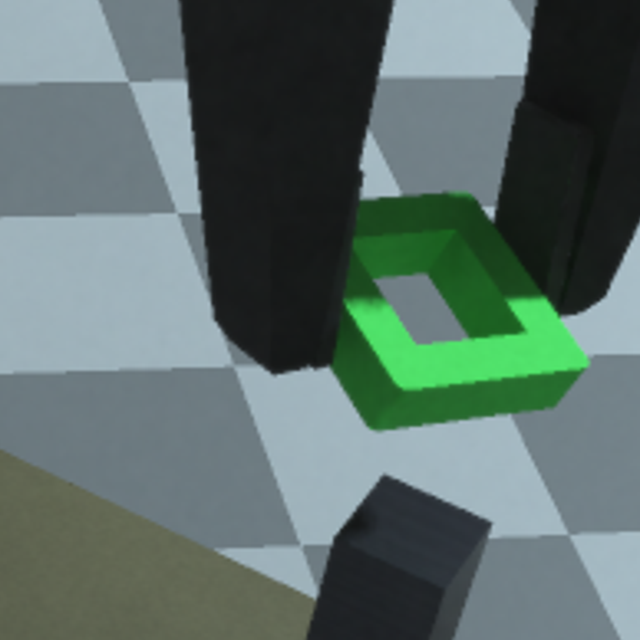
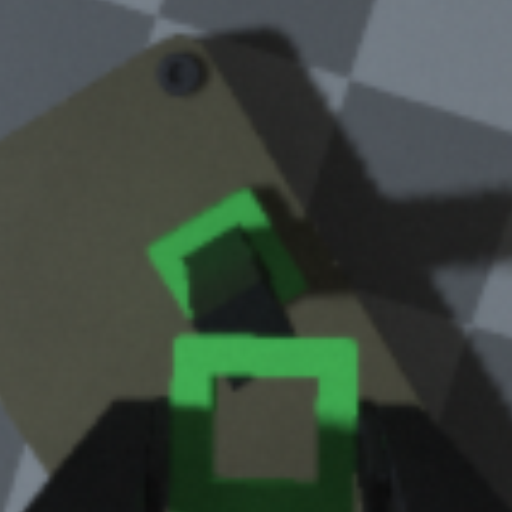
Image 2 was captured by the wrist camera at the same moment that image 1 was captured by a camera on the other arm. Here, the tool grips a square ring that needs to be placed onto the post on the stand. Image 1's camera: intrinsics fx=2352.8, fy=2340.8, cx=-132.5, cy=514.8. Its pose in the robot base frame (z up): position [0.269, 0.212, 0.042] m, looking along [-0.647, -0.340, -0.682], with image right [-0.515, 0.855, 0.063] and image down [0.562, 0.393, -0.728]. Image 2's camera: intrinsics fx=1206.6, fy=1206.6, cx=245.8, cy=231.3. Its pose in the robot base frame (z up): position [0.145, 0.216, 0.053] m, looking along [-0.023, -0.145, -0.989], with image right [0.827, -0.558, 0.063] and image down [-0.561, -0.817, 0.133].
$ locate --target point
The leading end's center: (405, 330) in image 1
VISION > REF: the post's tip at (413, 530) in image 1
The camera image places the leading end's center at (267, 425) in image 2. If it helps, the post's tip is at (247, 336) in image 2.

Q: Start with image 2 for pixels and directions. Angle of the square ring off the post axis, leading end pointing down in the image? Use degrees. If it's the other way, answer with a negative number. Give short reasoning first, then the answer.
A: Leading end at (267, 425)
10 mm back along its center line: (257, 435)
If it were straight, that would be at (276, 458)
The difference has a component of 22.7 px up in the image
At about 10.95 px/mm, that's 22.7 / 10.95 = 2.1 mm
Its tail end leans asin(2.1 / 10) = 12° that way, so its leading end points down in the image
So: 12

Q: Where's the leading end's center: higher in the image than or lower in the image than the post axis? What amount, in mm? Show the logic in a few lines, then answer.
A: Leading end at (267, 425), post at (247, 336)
Gap along the axis ≈ 15.1 mm
Pushed straight on, it lands at (256, 385)
Its miss has a component of 49.4 px down in the image
Scale that way ≈ 8.99 px/mm
Offset = 49.4 / 8.99 = 5.5 mm
So: lower, 5.5 mm

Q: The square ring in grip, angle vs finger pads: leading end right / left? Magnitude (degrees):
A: right, 6°

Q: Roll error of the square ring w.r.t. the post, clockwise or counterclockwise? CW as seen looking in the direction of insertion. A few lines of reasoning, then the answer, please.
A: Across its leading end, its midline runs from (179, 423) to (356, 428)
Matched to the post, that would run from (191, 471) to (343, 379)
So it's rolled about 33° clockwise
So: clockwise

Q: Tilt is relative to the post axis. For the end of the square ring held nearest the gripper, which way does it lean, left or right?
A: left
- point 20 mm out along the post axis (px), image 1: (479, 318)
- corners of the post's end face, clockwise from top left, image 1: (383, 473), (493, 522), (445, 589), (333, 537)
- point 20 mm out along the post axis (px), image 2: (261, 383)
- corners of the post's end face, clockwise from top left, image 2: (190, 323), (261, 280), (303, 348), (234, 391)
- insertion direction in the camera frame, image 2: [-0.06, -0.13, 0.99]
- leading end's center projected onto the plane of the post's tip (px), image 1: (361, 486)

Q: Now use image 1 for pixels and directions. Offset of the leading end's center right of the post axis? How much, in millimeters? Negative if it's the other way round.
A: -4.5

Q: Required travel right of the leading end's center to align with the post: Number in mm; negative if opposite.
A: 4.5

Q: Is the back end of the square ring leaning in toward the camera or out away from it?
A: toward

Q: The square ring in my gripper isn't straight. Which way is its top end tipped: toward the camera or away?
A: Toward the camera.
